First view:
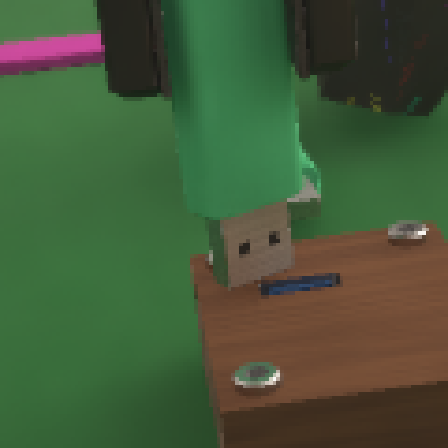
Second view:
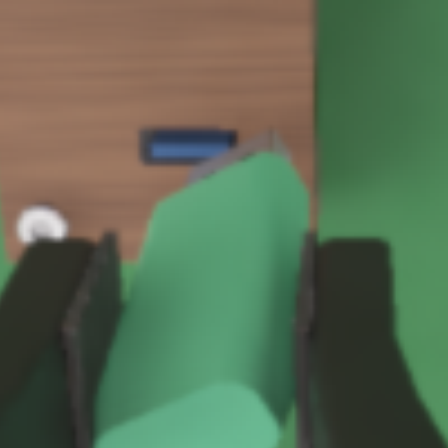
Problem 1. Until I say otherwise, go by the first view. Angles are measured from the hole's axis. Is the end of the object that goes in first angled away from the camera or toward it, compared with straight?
toward

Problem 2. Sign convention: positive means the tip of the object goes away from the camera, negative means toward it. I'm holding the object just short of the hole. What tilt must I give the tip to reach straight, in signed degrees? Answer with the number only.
3

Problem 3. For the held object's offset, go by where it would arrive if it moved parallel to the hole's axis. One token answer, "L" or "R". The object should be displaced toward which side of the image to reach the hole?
R

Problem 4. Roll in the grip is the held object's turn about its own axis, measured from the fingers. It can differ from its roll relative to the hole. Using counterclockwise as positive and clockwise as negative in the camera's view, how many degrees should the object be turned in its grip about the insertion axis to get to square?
-28°

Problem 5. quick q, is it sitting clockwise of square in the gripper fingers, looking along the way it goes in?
no

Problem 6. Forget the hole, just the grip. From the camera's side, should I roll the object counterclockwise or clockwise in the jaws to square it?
clockwise

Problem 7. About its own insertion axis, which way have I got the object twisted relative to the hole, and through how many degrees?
Counterclockwise, through 28 degrees.

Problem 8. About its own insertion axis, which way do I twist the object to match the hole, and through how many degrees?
Clockwise, through 28 degrees.
